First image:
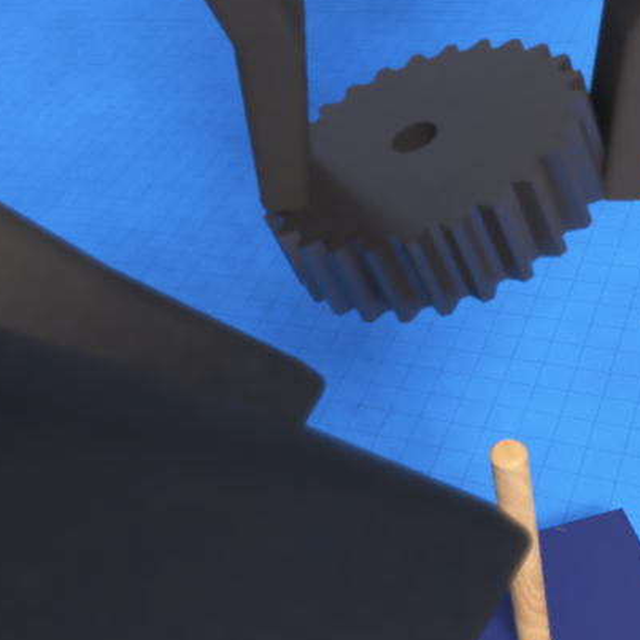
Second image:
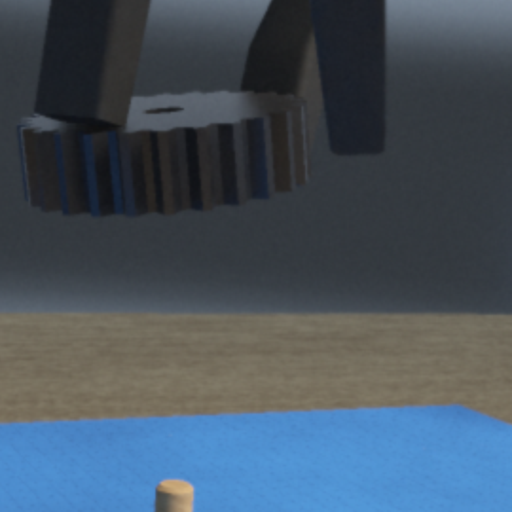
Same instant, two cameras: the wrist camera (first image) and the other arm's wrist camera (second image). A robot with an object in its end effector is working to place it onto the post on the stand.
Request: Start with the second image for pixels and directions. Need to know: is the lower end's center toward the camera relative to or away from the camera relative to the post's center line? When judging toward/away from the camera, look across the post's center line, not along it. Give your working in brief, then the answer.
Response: The second image: lower end at (169, 185), post at (175, 484)
The first image: lower end at (444, 205), post at (507, 450)
Let g be the gap along the axis, d the offset away from the second image's camera, and s the offset to the right in the second image
s ≈ -4.2 mm
In the second image it looks 44.5 mm out along the axis: 0.96 g + 0.28 d = 44.5
In the first image it looks -3.8 mm across the axis (right is positive): 0.71 d + 0.71 s = -3.8
Solving: g = 46.7 mm, d = -1.2 mm
So: Toward
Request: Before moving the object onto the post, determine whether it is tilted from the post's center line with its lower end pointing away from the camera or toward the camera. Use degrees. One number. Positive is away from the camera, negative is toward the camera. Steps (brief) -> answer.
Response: If it were straight, the object would be seen about 88° from end-on
It's seen about 79° from end-on
Its top leans 88 - 79 = 9° toward the camera, so its lower end points away from the camera
So: 9
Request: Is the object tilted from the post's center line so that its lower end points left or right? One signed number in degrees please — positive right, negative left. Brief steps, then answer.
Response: Lower end at (169, 185)
10 mm back along its center line: (164, 120)
If it were straight, that would be at (174, 119)
The difference has a component of 10.3 px left
At about 6.6 px/mm, that's 10.3 / 6.6 = 1.6 mm
Its top leans asin(1.6 / 10) = 9° that way, so its lower end points right
So: 9
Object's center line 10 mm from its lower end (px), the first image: (418, 146)
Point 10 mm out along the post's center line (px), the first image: (501, 406)
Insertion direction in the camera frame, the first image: [0.22, 0.78, 0.59]
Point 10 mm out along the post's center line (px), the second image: (179, 421)
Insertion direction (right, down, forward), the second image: [-0.08, 1.00, 0.05]
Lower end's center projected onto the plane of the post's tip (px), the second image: (147, 484)
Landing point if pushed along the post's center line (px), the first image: (482, 442)
